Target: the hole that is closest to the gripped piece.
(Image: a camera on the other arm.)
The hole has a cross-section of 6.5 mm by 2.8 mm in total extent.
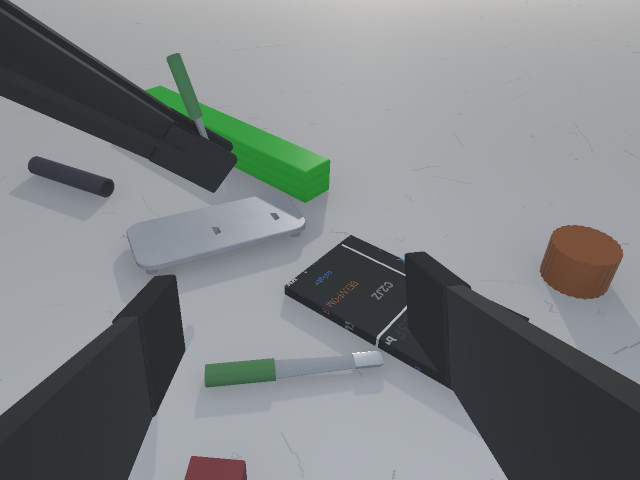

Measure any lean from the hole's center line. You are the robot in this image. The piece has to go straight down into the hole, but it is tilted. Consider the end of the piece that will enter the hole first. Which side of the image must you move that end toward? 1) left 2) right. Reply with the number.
1
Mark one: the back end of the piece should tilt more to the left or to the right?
right
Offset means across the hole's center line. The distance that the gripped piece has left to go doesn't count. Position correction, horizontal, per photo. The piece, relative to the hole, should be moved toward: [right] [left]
Left
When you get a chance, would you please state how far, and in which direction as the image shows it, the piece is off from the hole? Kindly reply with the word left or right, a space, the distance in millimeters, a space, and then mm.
right 6.1 mm
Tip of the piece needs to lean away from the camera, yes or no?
Yes
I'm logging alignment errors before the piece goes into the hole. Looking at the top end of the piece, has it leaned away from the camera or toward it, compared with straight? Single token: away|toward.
away
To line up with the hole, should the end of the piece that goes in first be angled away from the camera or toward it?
away
